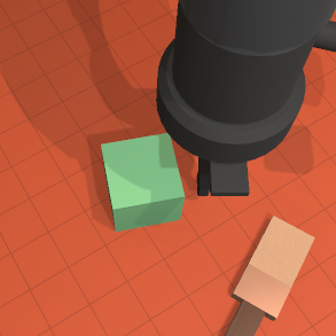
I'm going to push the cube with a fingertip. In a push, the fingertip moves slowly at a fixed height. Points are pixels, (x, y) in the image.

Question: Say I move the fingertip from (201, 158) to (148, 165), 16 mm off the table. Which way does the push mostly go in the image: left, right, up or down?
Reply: left

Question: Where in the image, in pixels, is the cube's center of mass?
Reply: (141, 183)

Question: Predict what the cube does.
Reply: It slides, and turns counterclockwise by about 15° (seen from above).
